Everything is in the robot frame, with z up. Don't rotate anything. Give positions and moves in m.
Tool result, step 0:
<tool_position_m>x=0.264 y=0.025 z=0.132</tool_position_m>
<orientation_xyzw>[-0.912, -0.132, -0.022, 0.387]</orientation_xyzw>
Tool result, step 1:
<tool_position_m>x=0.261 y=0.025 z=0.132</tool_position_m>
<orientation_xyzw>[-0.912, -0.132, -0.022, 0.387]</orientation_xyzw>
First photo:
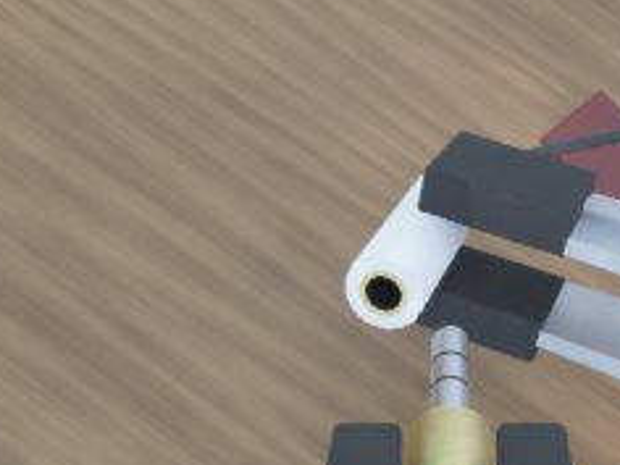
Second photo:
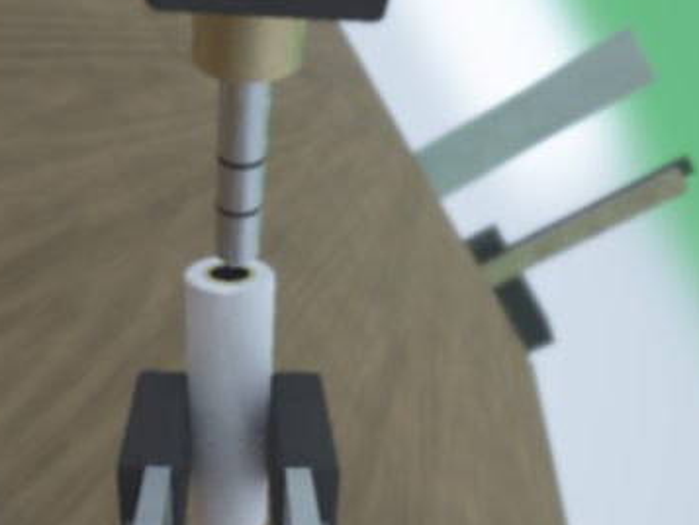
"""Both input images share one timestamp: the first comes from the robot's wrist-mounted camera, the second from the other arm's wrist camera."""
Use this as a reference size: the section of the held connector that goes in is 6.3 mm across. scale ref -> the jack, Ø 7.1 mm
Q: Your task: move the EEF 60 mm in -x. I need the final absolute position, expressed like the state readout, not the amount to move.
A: x=0.201 y=0.025 z=0.132
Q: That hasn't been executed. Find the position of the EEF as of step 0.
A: x=0.264 y=0.025 z=0.132
